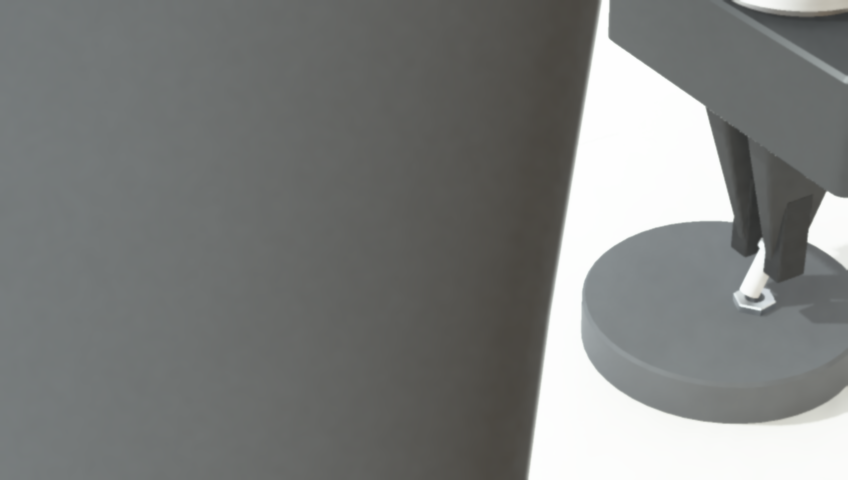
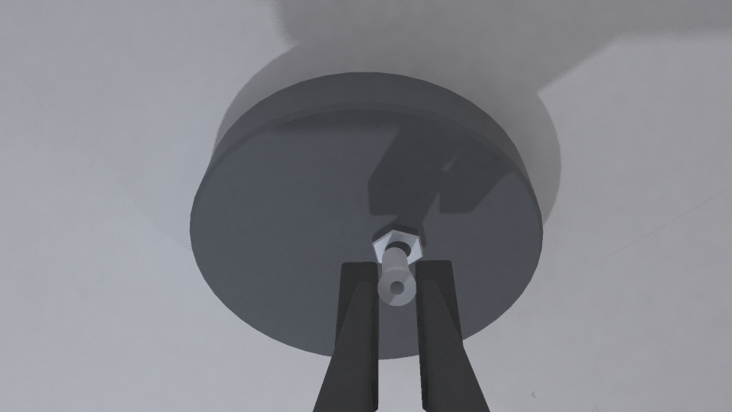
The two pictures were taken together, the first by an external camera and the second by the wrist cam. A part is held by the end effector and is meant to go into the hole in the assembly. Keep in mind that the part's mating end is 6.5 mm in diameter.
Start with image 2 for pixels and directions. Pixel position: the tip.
(394, 259)

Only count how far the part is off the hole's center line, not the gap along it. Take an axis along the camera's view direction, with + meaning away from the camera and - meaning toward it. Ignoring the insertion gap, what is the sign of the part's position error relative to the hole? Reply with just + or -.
+

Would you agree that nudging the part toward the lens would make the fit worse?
No

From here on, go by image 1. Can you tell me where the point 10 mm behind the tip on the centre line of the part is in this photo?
(762, 267)

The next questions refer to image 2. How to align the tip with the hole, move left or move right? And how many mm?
1.0 mm right

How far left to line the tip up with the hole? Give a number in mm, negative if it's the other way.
-1.0

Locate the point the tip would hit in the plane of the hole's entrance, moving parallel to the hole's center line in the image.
(394, 255)

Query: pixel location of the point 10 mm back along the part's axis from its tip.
(395, 273)

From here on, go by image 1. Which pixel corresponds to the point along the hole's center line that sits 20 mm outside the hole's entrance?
(759, 246)

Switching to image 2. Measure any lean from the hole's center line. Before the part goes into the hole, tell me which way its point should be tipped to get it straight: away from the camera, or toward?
Toward

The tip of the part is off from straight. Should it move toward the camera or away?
toward

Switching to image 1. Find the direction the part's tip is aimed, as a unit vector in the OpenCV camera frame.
[-0.35, 0.86, 0.36]

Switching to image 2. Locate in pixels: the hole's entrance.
(398, 250)

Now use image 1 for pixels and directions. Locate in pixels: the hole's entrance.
(754, 296)

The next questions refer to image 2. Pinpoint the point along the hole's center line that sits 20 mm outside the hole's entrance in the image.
(400, 311)

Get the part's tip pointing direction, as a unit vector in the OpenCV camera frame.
[0.01, -0.25, 0.97]

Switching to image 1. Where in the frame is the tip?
(749, 292)

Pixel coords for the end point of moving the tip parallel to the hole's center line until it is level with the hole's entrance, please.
(748, 296)

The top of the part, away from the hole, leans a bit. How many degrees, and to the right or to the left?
19.5° to the right

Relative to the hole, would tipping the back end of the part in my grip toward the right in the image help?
No
